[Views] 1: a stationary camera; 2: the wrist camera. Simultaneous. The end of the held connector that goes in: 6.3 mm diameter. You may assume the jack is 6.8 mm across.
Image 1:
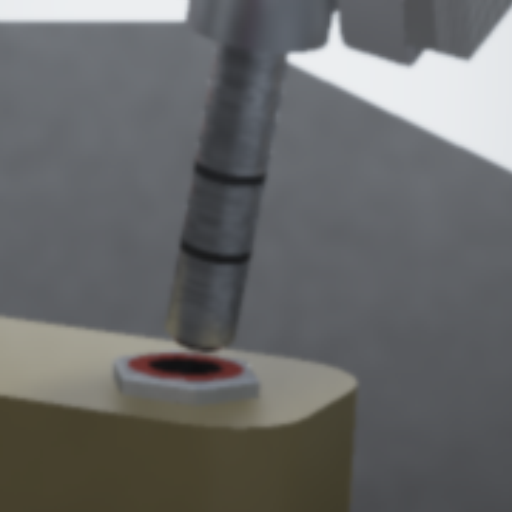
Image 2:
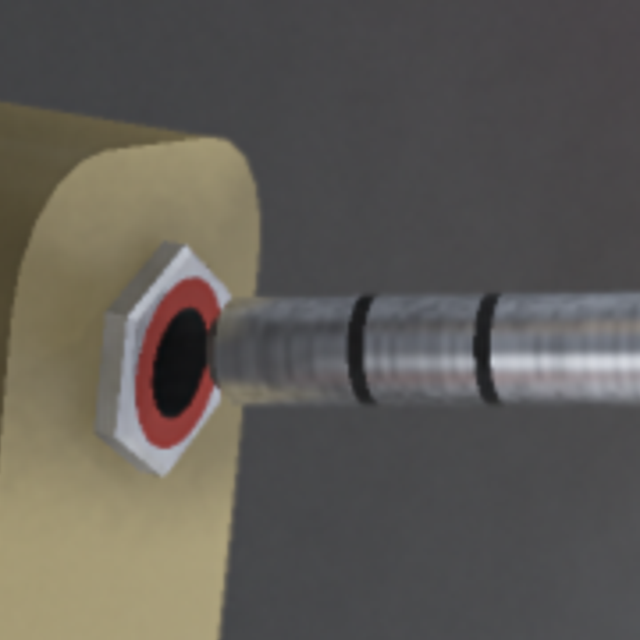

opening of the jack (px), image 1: (185, 366)
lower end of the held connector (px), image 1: (198, 342)
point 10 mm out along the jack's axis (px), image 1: (190, 259)
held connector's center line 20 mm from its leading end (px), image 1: (236, 137)
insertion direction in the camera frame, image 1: [-0.02, 0.98, 0.17]
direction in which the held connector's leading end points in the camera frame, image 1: [-0.11, 0.93, 0.35]
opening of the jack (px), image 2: (179, 362)
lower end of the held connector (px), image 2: (220, 351)
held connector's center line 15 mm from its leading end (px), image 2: (463, 349)
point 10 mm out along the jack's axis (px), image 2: (331, 394)
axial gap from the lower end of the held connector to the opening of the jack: 2.5 mm
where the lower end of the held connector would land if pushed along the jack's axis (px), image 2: (183, 343)
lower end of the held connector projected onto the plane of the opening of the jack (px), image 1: (196, 369)
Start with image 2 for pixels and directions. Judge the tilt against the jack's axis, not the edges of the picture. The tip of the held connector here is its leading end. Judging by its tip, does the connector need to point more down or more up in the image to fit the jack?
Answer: up
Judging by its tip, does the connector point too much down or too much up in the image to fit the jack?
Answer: down
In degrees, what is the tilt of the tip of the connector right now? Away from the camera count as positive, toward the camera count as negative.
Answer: -3.6°
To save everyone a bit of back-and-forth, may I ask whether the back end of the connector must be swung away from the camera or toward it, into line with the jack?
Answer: Toward
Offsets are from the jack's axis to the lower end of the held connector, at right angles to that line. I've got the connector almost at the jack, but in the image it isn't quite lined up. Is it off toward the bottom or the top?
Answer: top
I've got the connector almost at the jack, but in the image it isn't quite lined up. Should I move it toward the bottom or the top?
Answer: bottom
